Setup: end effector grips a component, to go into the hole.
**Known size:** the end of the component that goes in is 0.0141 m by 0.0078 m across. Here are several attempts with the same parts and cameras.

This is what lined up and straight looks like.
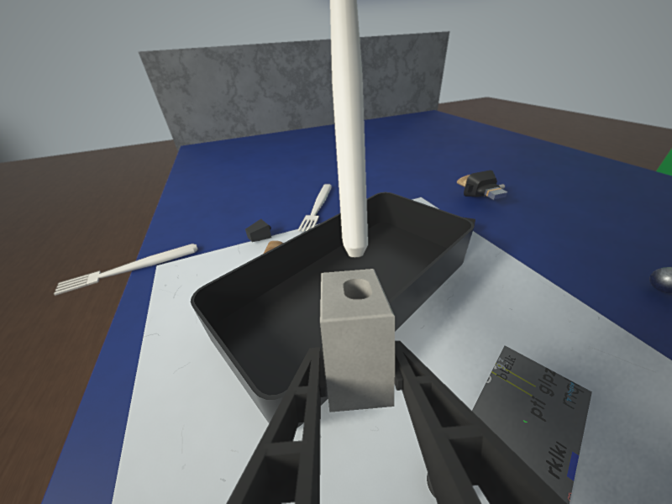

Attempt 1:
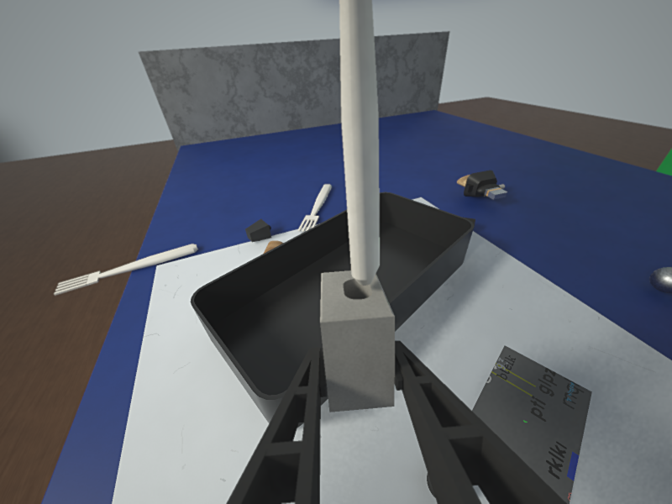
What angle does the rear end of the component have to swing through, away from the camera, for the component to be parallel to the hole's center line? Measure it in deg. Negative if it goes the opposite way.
+8
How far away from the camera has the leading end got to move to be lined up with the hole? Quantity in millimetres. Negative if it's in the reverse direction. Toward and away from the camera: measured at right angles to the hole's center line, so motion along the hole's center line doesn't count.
0
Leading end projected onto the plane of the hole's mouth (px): x=366, y=287

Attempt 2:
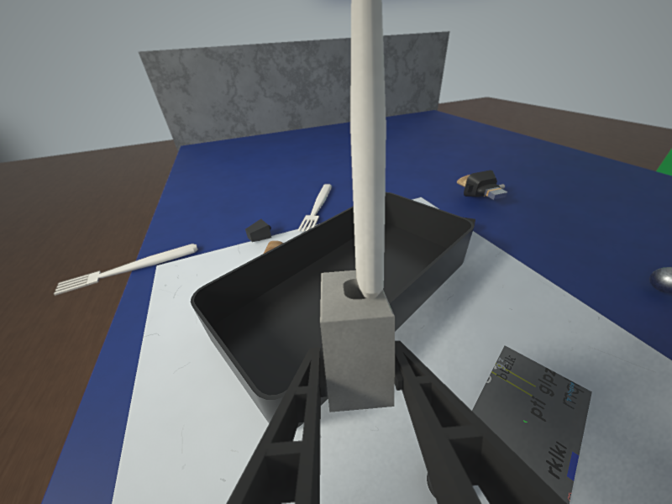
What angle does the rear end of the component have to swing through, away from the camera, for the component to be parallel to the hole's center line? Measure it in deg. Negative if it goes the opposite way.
+7
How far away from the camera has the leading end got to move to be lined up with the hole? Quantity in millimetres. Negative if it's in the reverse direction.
+4
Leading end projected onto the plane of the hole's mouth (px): x=369, y=292

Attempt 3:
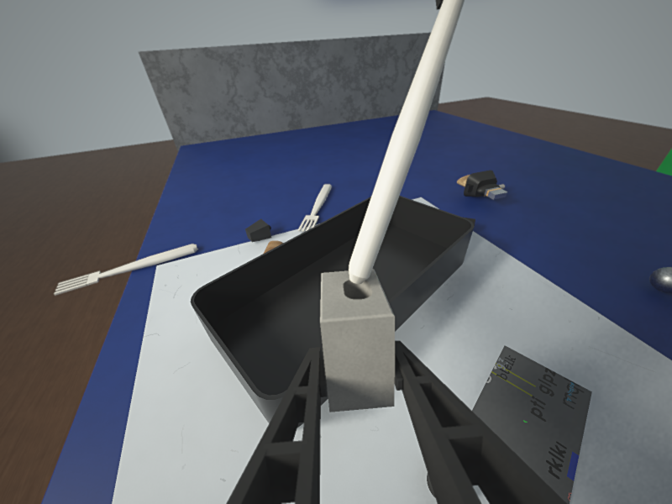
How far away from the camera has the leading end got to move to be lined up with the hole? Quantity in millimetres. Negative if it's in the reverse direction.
-6
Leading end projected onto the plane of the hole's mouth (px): x=356, y=281

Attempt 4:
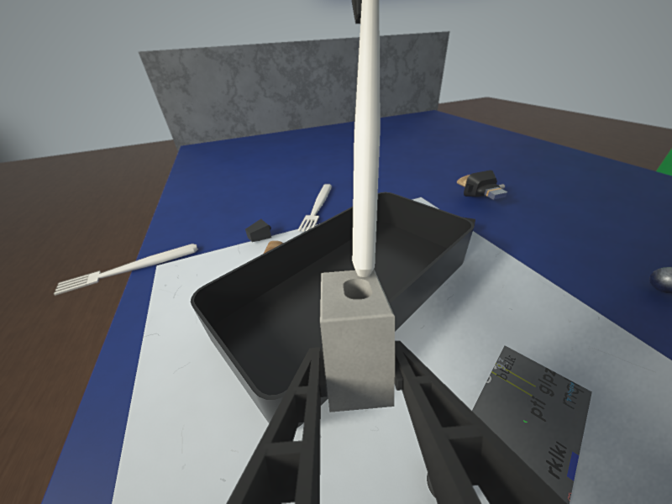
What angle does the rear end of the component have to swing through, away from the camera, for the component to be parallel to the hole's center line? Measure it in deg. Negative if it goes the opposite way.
-4
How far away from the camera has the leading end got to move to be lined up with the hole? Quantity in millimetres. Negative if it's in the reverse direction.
-12
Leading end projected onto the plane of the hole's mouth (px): x=363, y=274
